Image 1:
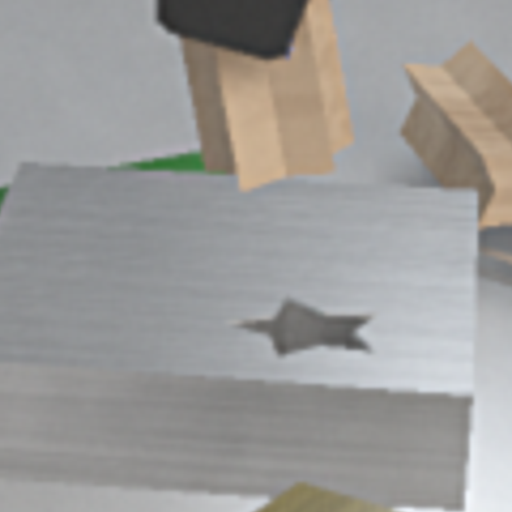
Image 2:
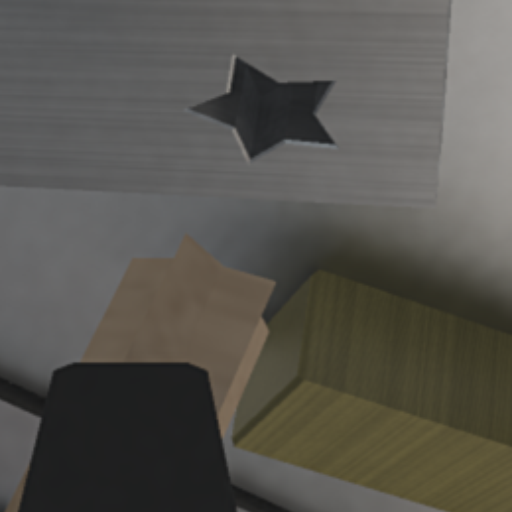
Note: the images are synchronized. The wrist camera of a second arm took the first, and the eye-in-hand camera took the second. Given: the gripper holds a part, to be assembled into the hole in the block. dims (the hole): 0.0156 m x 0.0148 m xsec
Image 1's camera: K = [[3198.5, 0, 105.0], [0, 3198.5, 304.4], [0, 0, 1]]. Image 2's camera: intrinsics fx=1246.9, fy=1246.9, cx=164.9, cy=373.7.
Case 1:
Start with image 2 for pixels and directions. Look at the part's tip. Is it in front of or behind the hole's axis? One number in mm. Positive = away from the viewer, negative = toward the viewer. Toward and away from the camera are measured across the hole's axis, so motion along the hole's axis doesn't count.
3.7
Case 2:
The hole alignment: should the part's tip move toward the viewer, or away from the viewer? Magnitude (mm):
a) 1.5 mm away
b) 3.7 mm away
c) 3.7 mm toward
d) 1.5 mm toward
c
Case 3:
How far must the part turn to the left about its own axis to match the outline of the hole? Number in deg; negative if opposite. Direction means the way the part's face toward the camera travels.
9
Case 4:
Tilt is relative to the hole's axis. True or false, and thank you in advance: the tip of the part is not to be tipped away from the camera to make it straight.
False
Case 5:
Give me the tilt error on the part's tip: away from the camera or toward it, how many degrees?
Toward the camera, 2°
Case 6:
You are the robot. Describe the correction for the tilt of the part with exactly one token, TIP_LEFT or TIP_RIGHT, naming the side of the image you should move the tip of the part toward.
TIP_LEFT
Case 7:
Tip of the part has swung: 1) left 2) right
2
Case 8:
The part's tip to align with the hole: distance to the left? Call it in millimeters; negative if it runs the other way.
-2.6
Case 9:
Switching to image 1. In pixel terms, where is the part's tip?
(282, 163)
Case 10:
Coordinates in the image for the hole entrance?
(308, 328)
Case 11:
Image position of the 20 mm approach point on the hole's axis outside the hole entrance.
(318, 143)
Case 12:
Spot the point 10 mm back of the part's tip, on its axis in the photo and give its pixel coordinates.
(264, 68)
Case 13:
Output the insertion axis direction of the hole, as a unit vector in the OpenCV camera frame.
[-0.03, 0.93, 0.38]
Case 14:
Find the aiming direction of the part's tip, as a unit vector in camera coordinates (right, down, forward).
[0.19, 0.92, 0.33]
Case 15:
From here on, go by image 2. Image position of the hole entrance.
(267, 113)
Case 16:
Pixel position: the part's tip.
(209, 284)
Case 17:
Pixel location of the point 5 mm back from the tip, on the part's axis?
(189, 327)
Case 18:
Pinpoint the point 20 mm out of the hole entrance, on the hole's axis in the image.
(238, 281)
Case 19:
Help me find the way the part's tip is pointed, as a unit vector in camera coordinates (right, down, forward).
[0.38, -0.83, 0.41]
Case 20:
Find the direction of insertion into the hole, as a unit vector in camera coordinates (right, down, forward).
[0.17, -0.87, 0.46]
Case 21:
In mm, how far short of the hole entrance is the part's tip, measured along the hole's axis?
18.7 mm
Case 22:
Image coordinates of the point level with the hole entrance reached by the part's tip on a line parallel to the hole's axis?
(237, 131)
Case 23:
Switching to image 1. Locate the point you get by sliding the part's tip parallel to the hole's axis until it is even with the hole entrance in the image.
(273, 337)
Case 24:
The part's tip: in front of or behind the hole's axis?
in front
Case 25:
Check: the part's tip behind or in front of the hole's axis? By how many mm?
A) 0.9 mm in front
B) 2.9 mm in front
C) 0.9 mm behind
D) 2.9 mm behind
B
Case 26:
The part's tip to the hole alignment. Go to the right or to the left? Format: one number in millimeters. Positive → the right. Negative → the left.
3.5
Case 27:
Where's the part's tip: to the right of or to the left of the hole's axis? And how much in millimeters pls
3.5 mm left
